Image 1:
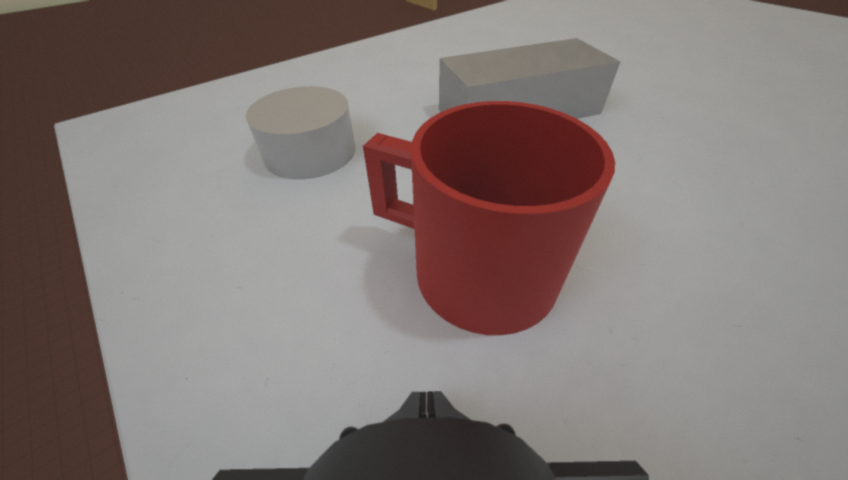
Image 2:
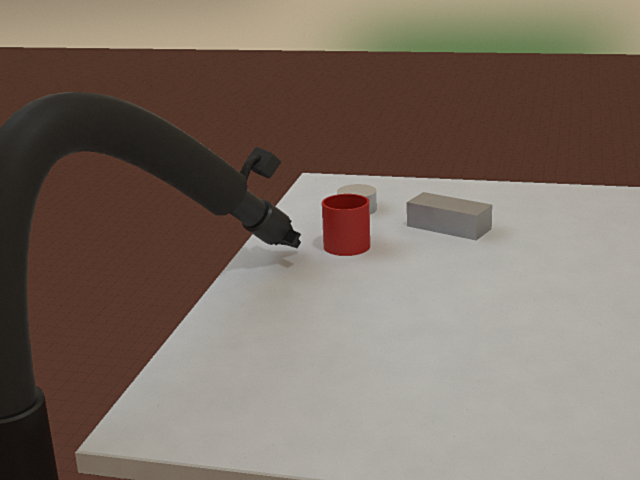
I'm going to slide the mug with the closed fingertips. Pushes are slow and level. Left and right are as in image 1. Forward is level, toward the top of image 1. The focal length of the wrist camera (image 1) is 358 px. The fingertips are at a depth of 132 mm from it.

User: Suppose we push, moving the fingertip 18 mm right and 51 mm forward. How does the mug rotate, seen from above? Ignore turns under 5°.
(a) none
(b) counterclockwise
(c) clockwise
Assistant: a

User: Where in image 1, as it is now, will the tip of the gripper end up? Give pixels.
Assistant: [465, 290]
